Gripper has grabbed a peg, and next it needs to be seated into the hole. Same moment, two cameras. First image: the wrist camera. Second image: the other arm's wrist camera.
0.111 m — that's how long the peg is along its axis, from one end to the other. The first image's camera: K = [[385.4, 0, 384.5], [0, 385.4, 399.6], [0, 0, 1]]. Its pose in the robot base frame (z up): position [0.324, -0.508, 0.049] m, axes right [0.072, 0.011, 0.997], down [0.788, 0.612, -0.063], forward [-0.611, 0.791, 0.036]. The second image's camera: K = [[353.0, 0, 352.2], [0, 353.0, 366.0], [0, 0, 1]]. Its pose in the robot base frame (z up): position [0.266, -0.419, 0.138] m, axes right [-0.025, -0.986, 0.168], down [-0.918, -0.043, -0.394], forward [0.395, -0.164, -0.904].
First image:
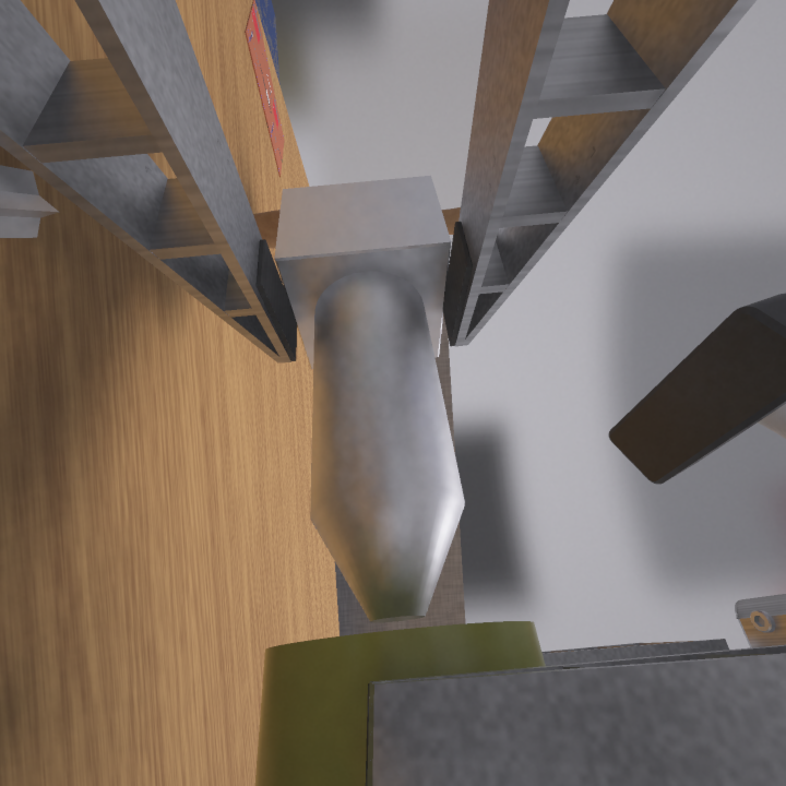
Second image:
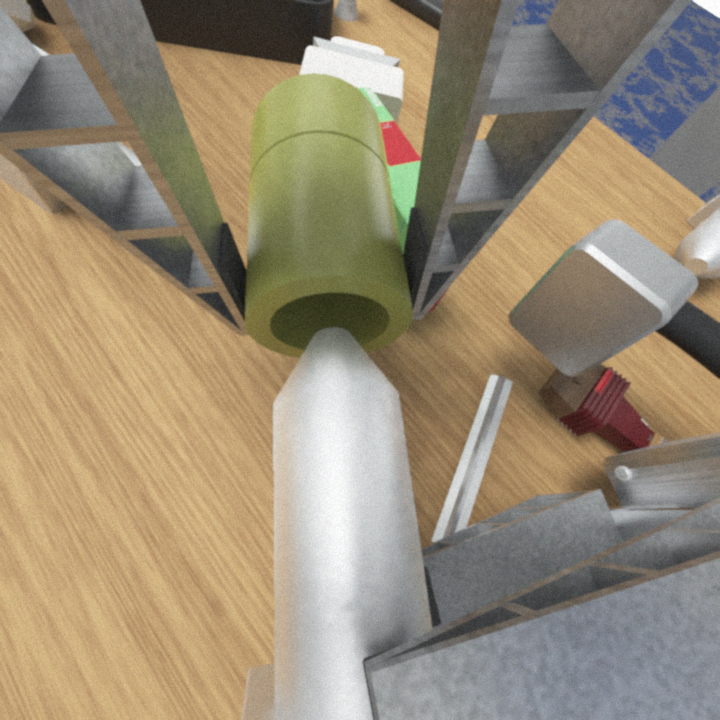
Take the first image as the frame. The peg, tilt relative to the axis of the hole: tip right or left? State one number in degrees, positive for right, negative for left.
0
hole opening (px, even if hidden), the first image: (400, 637)
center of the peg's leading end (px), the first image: (397, 619)
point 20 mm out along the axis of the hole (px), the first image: (390, 524)
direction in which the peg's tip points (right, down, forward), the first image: [0.09, 0.83, -0.56]
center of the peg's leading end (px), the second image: (332, 336)
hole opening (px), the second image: (330, 326)
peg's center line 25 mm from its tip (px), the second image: (338, 424)
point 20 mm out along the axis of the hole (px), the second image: (335, 394)
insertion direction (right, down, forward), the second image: [-0.09, -0.92, 0.37]
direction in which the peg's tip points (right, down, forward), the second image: [-0.09, -0.92, 0.37]
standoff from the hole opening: 2.9 mm
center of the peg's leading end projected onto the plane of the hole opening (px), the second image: (331, 326)
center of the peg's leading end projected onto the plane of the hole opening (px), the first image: (399, 637)
